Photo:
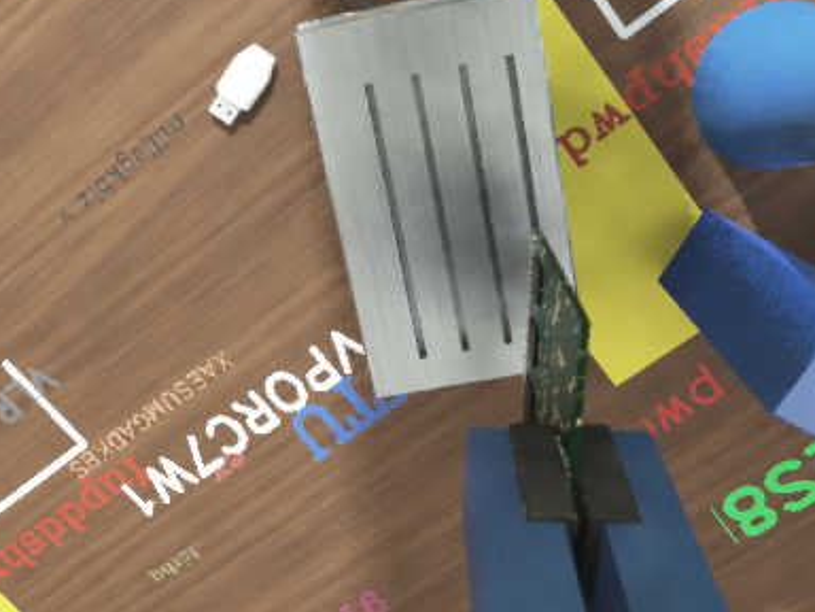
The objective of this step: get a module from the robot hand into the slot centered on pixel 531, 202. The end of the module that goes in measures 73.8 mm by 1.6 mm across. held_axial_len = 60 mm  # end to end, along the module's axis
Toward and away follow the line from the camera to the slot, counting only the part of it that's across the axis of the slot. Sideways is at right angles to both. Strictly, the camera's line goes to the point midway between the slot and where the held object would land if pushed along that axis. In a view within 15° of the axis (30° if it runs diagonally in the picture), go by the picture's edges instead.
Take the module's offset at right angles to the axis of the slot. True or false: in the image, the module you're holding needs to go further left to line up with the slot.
False
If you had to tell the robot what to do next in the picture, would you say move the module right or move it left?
I'd say move it right.
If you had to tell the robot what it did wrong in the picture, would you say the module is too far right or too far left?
I'd say it's too far left.
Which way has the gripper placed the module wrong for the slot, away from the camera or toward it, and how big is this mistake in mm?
Away from the camera, 32.5 mm.
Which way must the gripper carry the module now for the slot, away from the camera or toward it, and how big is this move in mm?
Toward the camera, 32.5 mm.
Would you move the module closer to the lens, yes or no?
Yes
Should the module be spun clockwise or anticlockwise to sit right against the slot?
anticlockwise
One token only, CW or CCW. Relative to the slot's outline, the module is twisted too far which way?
CW
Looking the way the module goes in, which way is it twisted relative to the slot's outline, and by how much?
Clockwise, 12°
